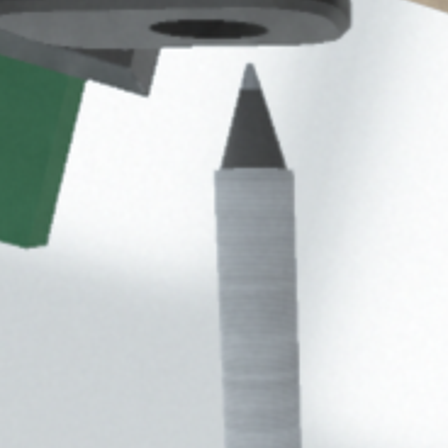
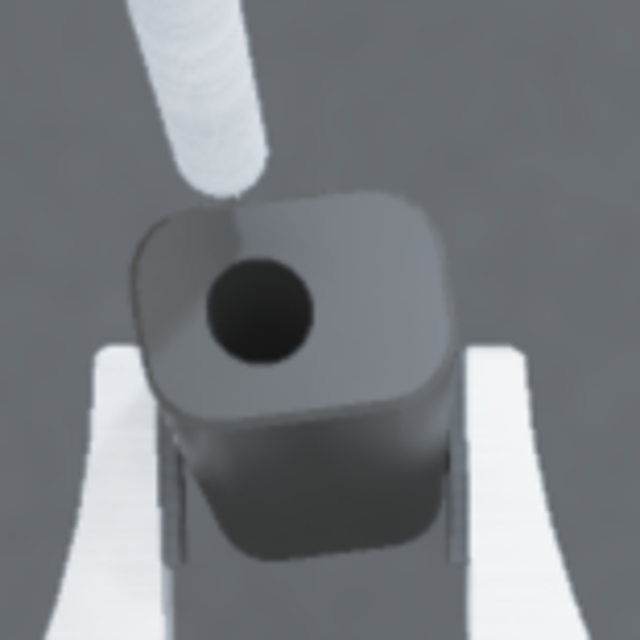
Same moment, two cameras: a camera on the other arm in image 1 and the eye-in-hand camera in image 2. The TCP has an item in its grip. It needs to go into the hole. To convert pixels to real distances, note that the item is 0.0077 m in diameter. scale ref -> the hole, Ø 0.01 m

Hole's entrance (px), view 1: (209, 29)
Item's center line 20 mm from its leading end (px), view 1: (257, 275)
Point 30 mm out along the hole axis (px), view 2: (227, 182)
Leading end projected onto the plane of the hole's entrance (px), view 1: (249, 47)
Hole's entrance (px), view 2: (260, 311)
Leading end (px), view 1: (249, 63)
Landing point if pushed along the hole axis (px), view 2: (233, 202)
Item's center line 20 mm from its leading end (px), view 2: (207, 97)
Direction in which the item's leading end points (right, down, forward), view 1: [-0.01, -0.98, -0.17]
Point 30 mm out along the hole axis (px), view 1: (224, 379)
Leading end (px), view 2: (231, 196)
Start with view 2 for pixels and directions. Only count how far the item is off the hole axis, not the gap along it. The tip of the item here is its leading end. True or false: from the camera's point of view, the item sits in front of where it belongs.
False
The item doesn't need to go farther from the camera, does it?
No, it doesn't.
